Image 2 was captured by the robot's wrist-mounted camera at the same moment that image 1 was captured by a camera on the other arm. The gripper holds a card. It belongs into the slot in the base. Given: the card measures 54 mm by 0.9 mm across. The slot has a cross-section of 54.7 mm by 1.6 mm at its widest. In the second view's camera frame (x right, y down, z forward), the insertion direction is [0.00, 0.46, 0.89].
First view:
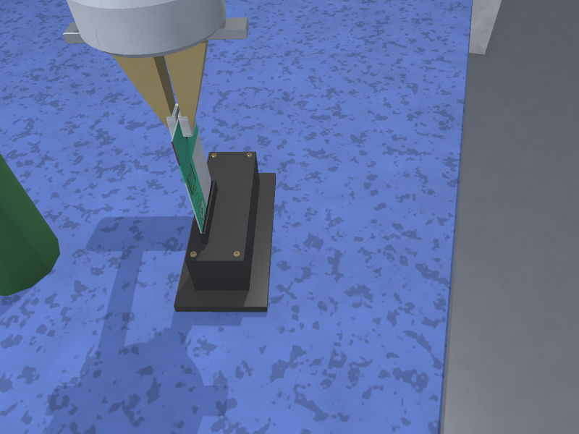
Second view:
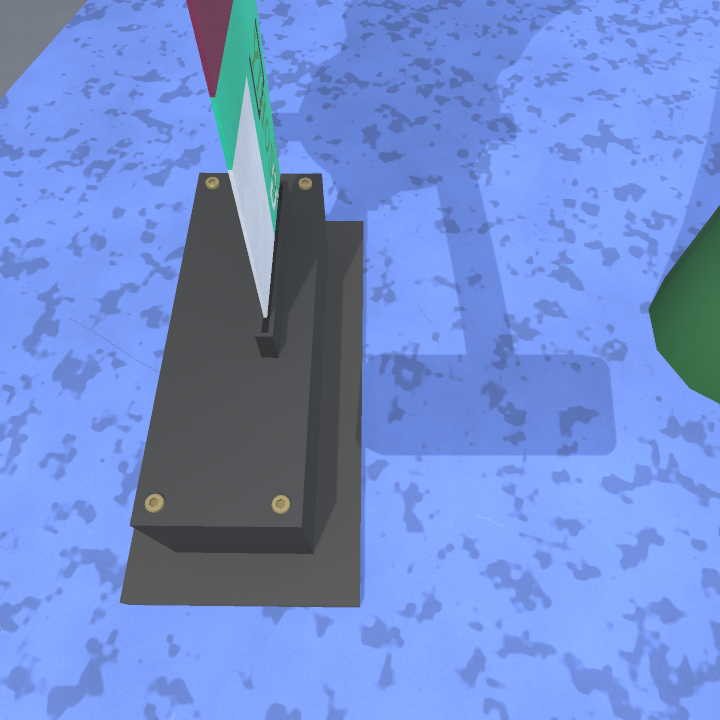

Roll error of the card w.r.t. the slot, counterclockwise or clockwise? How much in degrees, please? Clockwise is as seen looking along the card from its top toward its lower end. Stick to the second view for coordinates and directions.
Counterclockwise, 1°
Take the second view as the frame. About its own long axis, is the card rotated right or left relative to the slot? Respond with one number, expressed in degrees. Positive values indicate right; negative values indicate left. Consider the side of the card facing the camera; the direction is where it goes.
1
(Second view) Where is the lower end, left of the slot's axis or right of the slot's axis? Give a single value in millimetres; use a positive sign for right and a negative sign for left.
1
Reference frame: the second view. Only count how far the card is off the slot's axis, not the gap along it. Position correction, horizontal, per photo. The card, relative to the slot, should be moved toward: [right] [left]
Left
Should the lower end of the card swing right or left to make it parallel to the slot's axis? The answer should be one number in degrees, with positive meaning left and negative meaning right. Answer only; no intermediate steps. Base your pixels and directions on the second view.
-1
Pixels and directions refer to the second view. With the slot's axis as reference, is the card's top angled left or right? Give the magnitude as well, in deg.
Right, 1°
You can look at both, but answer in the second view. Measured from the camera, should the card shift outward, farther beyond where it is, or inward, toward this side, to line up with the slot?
Inward
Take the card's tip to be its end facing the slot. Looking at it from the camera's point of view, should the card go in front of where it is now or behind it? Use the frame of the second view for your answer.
front
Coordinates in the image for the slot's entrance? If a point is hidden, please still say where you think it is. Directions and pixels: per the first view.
[207, 204]
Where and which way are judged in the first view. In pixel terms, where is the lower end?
[206, 206]
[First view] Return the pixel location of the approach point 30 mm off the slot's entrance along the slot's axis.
[200, 176]
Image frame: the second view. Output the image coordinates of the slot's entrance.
[272, 252]
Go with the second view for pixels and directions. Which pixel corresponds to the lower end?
[272, 241]
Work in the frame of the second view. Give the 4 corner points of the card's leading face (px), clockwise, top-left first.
[277, 178], [280, 178], [267, 313], [264, 313]
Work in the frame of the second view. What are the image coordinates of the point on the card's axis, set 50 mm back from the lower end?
[244, 85]
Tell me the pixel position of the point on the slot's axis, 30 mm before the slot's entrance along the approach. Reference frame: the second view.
[255, 174]
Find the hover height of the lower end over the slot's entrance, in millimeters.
2 mm
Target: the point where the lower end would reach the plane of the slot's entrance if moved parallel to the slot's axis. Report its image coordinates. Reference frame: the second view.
[273, 244]
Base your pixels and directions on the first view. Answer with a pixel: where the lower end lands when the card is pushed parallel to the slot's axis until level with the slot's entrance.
[206, 207]
